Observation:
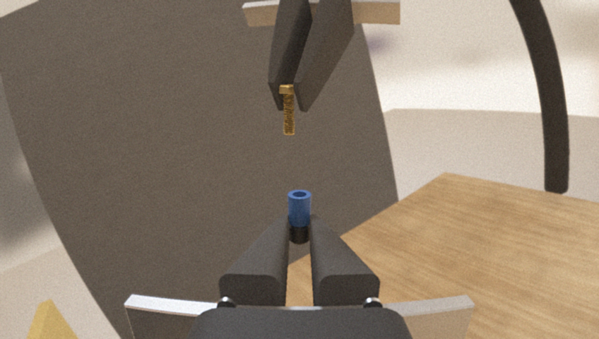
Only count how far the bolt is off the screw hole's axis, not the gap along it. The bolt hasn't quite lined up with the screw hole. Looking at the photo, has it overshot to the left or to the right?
It has overshot to the left.

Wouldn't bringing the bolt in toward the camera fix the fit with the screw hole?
Yes
